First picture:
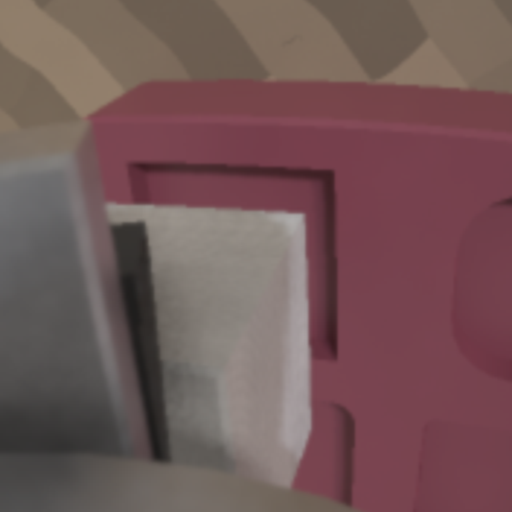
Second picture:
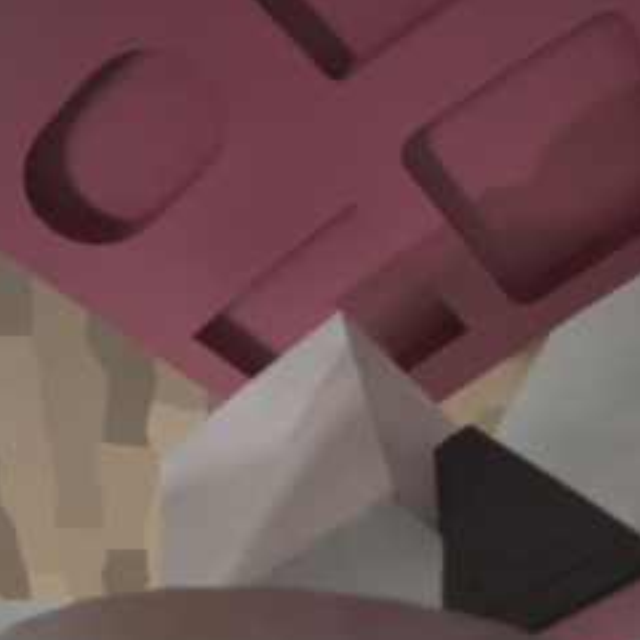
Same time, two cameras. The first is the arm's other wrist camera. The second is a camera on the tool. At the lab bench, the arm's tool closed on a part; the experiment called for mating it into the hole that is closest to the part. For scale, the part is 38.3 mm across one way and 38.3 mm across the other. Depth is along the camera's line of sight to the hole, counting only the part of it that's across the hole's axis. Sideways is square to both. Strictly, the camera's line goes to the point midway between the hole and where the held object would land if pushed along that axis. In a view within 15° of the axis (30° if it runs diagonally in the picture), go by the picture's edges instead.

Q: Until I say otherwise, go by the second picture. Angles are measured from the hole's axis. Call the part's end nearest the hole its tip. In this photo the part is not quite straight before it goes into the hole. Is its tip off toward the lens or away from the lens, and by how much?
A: Away from the lens, 2°
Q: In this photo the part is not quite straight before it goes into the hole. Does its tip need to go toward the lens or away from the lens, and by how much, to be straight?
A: Toward the lens, 2°
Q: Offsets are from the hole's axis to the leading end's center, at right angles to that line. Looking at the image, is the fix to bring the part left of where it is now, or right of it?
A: The fix is to bring it right.
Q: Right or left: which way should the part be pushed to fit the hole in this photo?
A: It should be pushed to the right.
